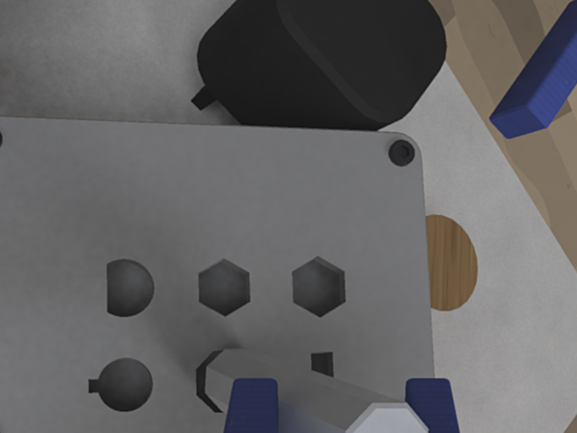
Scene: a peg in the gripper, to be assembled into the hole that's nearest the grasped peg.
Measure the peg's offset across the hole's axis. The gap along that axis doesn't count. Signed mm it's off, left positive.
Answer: -0.8 mm
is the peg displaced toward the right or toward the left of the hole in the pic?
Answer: toward the right
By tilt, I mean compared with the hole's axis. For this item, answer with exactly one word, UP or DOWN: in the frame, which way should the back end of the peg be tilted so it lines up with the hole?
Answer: UP
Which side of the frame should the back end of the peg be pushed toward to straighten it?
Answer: Left
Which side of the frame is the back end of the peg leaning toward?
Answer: Right
